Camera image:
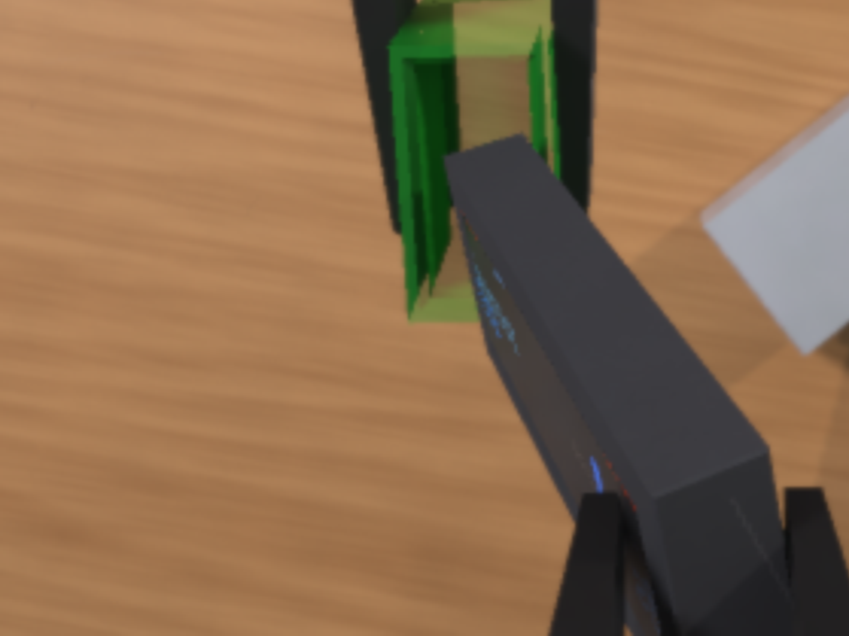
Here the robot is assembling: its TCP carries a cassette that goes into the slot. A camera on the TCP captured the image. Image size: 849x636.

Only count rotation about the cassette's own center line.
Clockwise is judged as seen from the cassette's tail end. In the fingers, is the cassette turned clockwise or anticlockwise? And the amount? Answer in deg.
8° anticlockwise
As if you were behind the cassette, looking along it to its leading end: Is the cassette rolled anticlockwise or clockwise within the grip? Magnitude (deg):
8° anticlockwise
